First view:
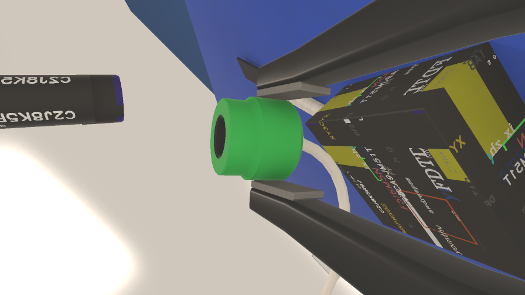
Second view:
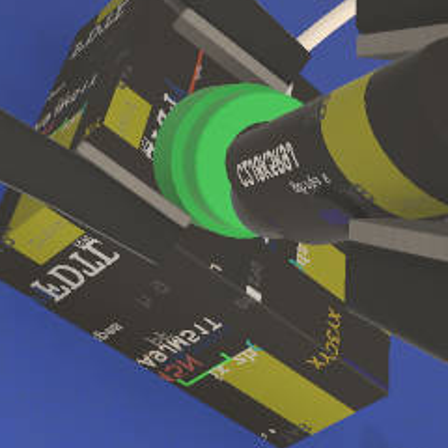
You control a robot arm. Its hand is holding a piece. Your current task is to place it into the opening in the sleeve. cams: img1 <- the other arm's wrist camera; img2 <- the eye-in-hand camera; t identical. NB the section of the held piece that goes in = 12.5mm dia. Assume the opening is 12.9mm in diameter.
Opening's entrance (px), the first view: [219, 136]
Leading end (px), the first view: [120, 98]
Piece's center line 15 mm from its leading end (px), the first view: [53, 100]
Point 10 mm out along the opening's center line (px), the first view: [187, 134]
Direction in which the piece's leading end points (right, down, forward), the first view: [0.87, -0.11, 0.48]
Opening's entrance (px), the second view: [266, 163]
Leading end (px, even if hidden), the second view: [271, 194]
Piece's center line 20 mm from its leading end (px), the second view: [329, 175]
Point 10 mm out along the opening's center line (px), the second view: [287, 165]
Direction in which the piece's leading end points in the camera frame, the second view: [-0.46, 0.14, 0.88]
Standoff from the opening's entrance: 29.0 mm
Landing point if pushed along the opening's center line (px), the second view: [210, 182]
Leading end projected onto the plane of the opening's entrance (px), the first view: [226, 109]
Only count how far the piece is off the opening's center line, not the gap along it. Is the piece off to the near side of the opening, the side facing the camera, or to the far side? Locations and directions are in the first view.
near
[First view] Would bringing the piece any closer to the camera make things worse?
Yes
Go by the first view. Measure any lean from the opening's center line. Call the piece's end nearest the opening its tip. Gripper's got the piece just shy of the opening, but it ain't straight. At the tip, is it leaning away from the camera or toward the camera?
Away
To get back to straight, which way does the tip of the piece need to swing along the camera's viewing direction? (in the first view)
Toward the camera
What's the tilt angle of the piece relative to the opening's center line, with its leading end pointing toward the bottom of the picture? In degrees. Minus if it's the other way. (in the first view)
-8
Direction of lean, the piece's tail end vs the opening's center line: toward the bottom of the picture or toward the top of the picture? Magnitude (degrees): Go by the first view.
Down, 8°
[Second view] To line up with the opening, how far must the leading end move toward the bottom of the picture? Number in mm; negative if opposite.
-4.7
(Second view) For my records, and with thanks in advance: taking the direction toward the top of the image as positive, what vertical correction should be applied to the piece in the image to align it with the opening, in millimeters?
+4.7 mm
